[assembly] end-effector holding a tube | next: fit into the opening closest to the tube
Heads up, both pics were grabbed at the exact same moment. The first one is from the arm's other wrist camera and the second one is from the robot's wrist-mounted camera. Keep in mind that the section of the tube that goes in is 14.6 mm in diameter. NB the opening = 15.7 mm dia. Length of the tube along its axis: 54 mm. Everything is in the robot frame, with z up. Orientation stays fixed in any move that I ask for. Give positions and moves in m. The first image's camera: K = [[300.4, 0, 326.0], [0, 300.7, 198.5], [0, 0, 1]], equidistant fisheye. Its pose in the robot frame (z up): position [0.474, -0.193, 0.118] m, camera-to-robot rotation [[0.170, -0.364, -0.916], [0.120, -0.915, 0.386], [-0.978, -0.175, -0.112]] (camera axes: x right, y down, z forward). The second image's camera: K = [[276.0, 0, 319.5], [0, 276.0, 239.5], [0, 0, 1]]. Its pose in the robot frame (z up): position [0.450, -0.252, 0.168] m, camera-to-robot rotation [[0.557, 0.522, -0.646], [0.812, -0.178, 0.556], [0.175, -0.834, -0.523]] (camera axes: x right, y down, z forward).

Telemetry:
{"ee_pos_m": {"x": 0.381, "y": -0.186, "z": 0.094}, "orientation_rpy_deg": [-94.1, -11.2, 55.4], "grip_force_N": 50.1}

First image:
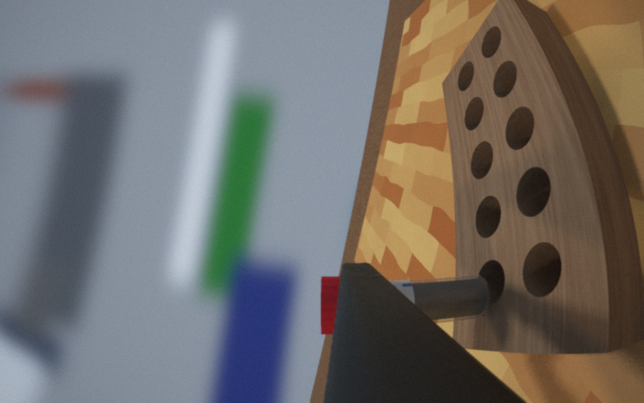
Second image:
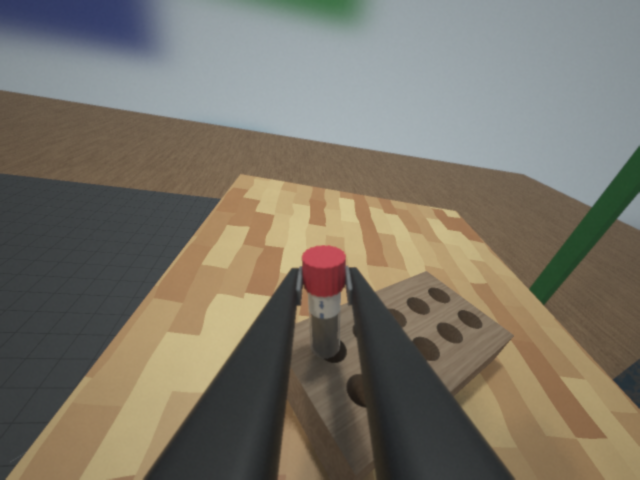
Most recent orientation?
[-94.1, -11.2, 55.4]
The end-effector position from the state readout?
{"x": 0.381, "y": -0.186, "z": 0.094}
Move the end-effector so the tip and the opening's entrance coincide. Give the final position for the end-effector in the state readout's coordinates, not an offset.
{"x": 0.382, "y": -0.181, "z": 0.090}
